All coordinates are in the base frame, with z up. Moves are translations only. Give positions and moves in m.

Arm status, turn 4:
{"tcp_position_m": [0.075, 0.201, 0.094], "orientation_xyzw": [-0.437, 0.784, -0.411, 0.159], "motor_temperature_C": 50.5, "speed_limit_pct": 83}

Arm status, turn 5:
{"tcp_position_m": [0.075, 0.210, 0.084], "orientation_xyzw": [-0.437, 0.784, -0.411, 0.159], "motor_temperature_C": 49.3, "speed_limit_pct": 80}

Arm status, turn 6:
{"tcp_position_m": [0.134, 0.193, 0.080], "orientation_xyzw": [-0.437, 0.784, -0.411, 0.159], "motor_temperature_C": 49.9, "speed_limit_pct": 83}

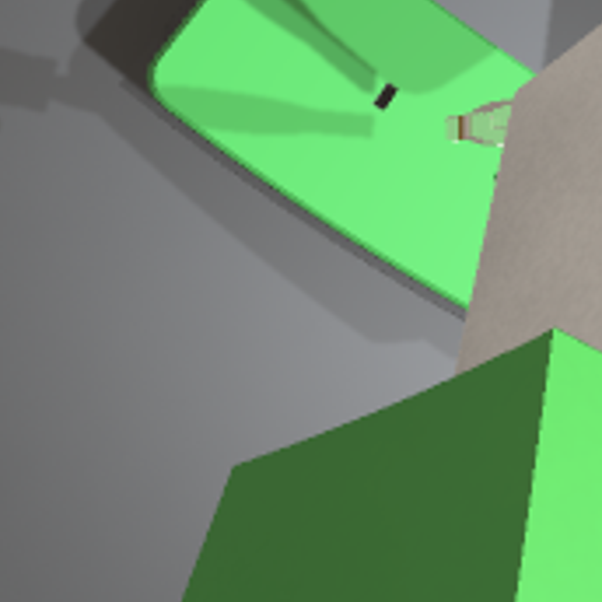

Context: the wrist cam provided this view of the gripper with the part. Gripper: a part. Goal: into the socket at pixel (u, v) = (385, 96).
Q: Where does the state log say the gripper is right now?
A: [0.134, 0.193, 0.080]
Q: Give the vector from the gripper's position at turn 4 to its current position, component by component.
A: [0.059, -0.008, -0.014]
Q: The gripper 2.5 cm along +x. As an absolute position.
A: [0.159, 0.193, 0.080]
